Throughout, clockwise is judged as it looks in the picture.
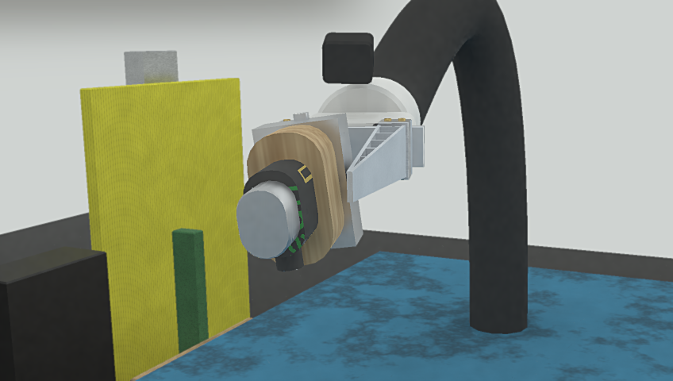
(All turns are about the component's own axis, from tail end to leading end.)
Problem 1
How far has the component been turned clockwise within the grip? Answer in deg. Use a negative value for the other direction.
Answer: -7
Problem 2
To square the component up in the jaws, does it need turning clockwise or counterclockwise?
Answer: Clockwise
